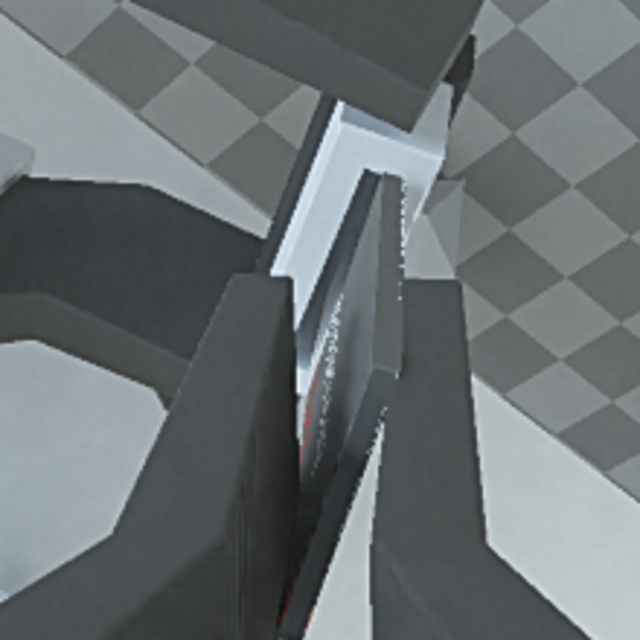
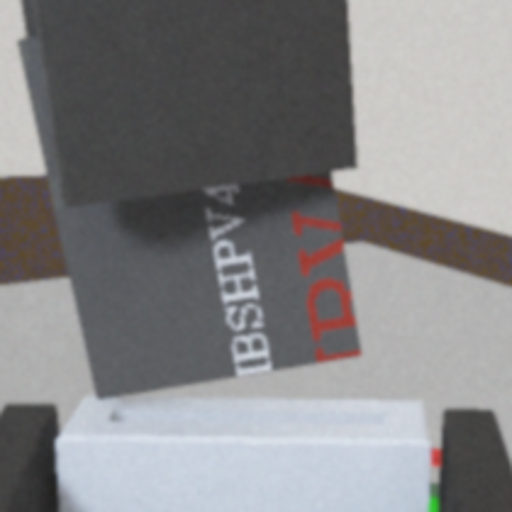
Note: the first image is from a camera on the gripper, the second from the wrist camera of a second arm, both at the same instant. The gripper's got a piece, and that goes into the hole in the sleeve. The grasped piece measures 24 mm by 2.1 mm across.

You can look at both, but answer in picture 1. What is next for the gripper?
Swing the piece's tail end 3° left and 10° farther from the camera, pivoting on its leading end. Roll it 3° clockwise, as seen from its tail end. Move the piece 2.1 mm left and 1.5 mm farther from the camera. Then slide it straight in.
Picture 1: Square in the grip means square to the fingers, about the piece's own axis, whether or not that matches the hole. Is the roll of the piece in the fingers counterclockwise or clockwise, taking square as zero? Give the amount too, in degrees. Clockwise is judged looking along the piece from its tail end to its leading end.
Clockwise, 17°
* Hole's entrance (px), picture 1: (335, 274)
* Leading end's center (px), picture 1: (355, 287)
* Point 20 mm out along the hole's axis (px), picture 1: (301, 423)
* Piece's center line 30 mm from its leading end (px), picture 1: (336, 493)
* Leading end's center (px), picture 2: (230, 375)
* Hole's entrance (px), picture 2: (249, 417)
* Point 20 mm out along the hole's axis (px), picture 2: (247, 196)
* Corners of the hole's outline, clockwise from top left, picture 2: (114, 409), (386, 413), (387, 424), (107, 421)
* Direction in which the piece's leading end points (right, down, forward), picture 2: [0.16, 0.96, 0.22]
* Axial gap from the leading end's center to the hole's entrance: 3.3 mm
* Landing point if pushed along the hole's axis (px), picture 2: (231, 409)
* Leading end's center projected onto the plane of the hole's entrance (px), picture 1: (359, 266)
